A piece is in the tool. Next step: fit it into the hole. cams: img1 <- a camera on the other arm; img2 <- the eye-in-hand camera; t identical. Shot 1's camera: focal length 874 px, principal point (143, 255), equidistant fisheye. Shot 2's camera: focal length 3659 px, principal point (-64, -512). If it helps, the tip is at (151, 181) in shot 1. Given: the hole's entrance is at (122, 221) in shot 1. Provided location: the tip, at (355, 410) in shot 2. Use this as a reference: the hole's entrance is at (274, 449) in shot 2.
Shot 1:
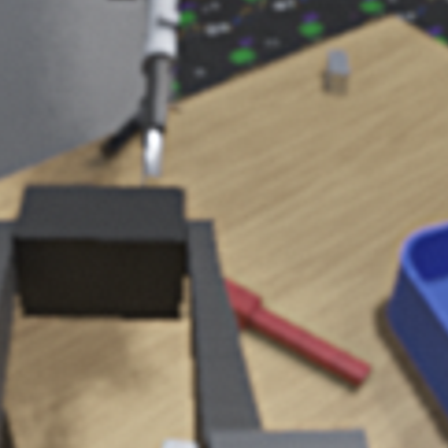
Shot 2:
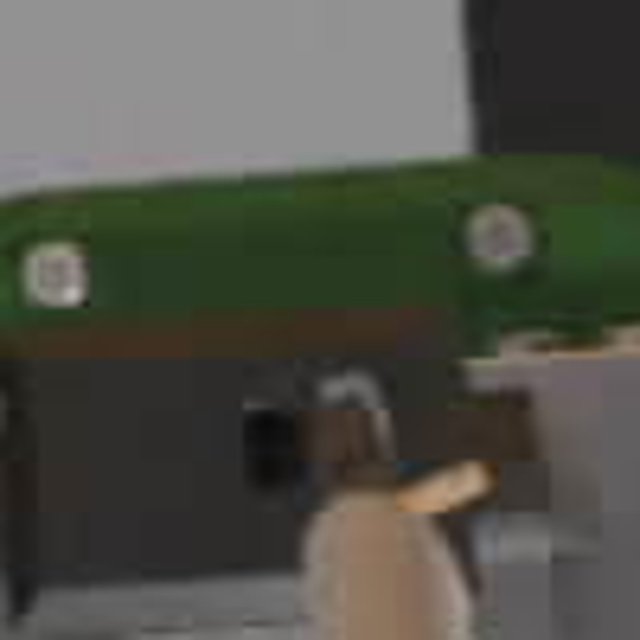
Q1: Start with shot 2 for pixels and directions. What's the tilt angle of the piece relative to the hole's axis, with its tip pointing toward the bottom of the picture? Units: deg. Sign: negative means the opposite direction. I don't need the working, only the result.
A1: -20
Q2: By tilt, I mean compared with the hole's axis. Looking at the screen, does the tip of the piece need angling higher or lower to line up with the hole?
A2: Lower
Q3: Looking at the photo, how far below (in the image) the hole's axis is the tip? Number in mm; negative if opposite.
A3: -1.1
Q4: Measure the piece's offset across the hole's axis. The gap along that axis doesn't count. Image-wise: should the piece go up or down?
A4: Down
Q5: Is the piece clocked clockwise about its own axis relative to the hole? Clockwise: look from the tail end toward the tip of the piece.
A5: no
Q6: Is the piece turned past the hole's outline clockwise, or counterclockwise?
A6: counterclockwise
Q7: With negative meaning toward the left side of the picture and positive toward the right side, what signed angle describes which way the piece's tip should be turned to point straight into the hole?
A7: +2°
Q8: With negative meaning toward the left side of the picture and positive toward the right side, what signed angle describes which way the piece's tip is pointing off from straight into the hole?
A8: -2°
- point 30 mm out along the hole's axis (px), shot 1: (131, 129)
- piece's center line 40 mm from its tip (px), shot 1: (159, 26)
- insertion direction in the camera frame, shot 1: [-0.04, 0.63, -0.78]
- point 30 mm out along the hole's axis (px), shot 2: (262, 407)
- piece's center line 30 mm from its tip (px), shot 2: (386, 602)
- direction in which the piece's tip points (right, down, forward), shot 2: [0.07, -0.02, 1.00]
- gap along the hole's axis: 13.2 mm
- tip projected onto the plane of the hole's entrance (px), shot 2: (354, 428)
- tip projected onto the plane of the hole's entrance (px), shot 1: (148, 226)
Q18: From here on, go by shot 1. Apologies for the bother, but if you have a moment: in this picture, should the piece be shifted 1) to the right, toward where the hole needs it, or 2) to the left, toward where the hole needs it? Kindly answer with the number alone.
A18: 2
